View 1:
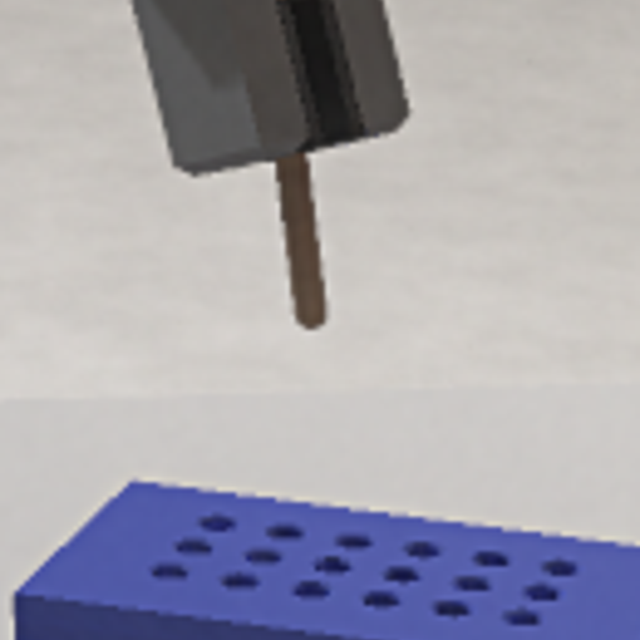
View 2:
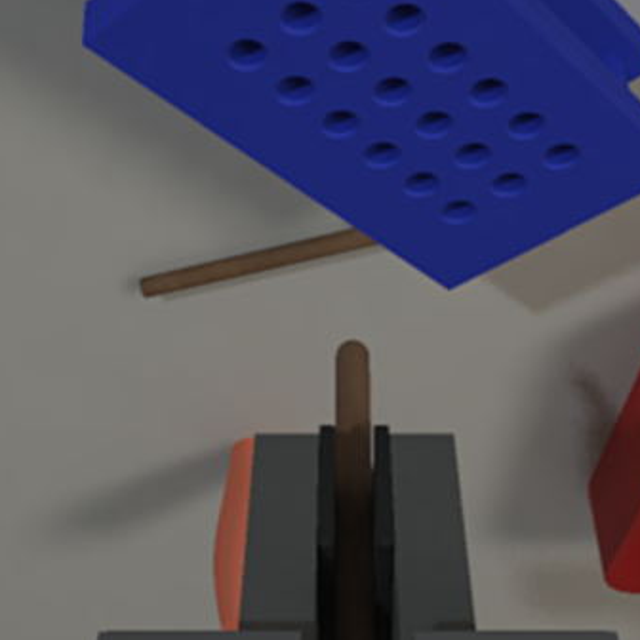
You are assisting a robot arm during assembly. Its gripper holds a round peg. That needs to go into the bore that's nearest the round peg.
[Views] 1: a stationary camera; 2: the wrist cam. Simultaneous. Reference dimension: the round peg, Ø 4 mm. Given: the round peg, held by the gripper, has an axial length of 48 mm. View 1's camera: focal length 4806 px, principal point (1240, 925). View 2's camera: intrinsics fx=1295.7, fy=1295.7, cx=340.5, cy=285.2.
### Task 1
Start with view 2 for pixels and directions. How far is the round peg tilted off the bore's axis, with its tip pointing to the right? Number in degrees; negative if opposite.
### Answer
3.0
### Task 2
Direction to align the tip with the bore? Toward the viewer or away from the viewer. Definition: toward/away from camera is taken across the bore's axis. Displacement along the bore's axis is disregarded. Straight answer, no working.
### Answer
Toward
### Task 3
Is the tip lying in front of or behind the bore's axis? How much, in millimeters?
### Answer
Behind, 0.9 mm
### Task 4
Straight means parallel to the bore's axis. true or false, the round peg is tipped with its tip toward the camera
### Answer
false
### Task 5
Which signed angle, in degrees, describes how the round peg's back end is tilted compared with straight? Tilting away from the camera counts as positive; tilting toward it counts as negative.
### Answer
-8.4°
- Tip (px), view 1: (313, 329)
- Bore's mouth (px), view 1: (311, 589)
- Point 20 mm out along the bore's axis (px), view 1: (312, 435)
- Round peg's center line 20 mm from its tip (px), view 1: (291, 164)
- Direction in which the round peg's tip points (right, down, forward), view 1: [0.05, 0.93, 0.36]
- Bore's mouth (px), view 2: (339, 124)
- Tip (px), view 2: (352, 344)
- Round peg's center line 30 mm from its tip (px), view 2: (354, 566)
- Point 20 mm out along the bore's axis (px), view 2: (349, 245)
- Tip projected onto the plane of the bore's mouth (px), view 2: (336, 129)
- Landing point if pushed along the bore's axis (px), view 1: (311, 592)
